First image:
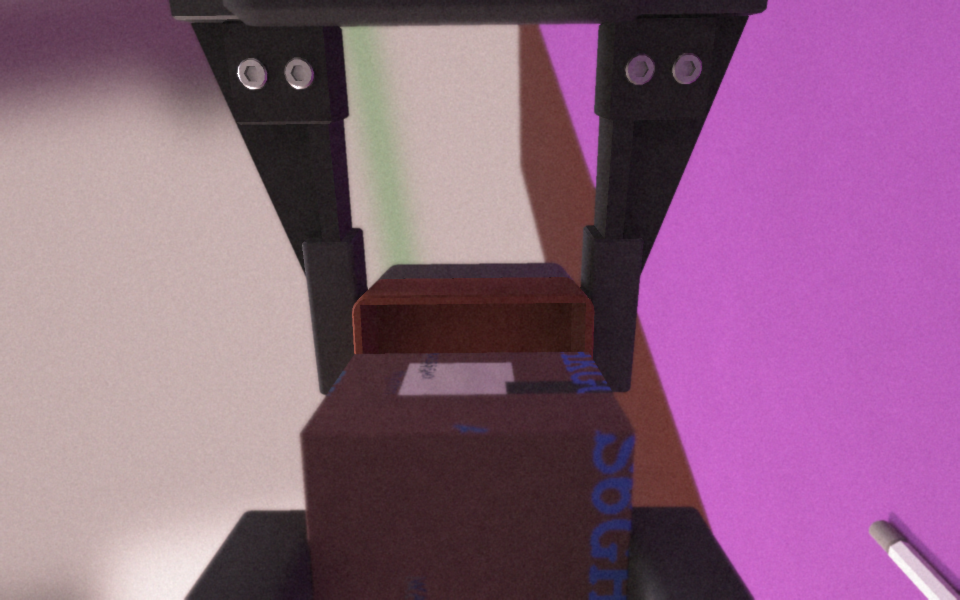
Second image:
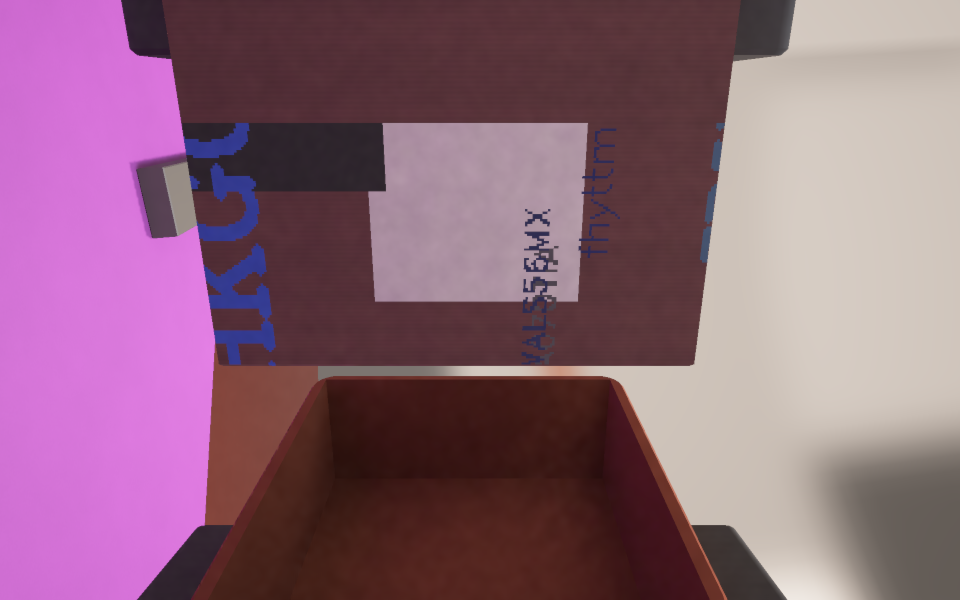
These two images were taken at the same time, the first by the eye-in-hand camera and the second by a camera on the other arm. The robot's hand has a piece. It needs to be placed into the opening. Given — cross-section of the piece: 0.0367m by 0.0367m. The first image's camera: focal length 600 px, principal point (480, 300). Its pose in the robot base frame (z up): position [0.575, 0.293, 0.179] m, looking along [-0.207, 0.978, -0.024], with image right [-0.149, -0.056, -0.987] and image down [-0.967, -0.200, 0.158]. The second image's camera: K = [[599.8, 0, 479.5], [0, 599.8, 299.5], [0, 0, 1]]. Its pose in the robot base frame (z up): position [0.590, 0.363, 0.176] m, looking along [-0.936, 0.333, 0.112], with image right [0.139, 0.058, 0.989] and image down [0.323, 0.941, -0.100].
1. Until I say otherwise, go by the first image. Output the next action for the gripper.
It's lined up and straight, so push it straight in.
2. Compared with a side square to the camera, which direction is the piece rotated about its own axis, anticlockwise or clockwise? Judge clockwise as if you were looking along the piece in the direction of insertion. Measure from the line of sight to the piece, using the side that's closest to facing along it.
Anticlockwise
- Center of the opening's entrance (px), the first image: (474, 410)
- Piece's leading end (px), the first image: (472, 459)
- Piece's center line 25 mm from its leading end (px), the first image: (470, 555)
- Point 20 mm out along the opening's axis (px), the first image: (473, 456)
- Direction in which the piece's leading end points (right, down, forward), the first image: [0.00, -0.21, 0.98]
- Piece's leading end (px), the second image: (462, 292)
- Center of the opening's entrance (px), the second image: (464, 462)
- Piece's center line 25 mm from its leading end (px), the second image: (460, 37)
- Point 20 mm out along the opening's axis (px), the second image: (463, 302)
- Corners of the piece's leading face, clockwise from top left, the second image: (330, 250), (602, 250), (693, 367), (219, 367)
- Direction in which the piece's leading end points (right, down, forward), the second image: [0.00, 0.95, 0.33]
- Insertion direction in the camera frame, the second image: [0.00, 0.95, 0.33]
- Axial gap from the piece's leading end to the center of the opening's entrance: 21.0 mm
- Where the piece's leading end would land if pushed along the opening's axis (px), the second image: (464, 462)
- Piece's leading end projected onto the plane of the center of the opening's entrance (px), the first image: (474, 410)
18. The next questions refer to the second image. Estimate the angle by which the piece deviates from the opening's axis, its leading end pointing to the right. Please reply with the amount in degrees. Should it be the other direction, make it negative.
0.0
